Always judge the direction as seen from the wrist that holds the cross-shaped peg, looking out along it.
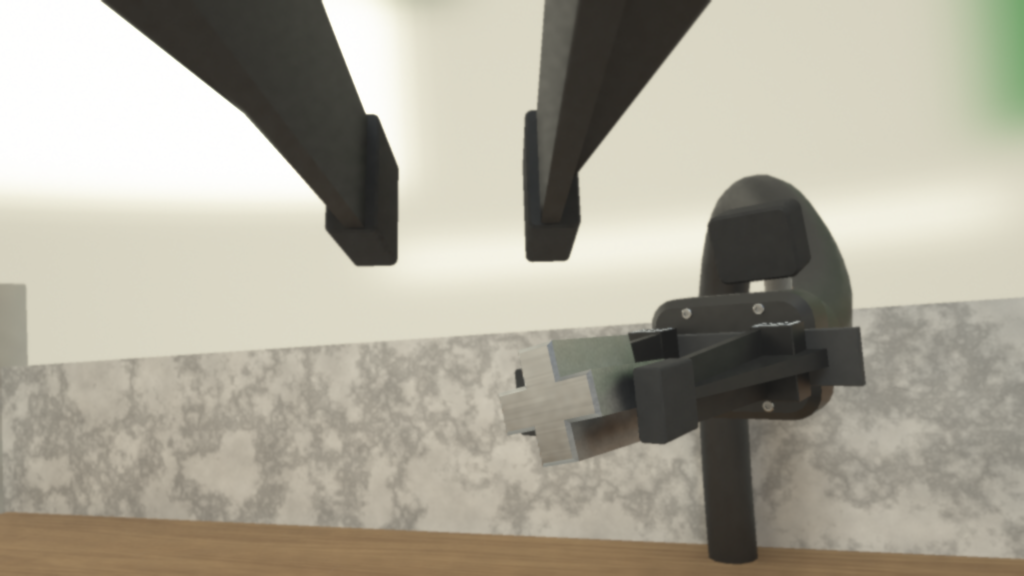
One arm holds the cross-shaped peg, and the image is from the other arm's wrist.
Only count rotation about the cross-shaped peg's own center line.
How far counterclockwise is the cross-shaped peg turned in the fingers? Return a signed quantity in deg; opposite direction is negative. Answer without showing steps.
-12
